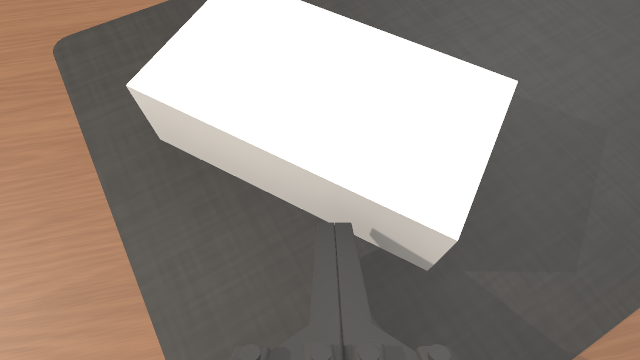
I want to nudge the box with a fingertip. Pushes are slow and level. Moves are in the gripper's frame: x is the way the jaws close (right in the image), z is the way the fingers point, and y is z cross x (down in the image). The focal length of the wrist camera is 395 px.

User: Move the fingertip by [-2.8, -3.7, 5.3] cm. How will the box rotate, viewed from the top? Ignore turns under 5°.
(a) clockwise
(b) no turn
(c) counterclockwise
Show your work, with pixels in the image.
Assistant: The push goes from [333, 247] to [265, 100].
In the image, it goes mostly up.
The center of mass is at [323, 112]. Projected to the push's height, it's at [322, 121].
The push's line passes left of the center of mass.
Pushing up, left of the center of mass, turns it clockwise.
Answer: a
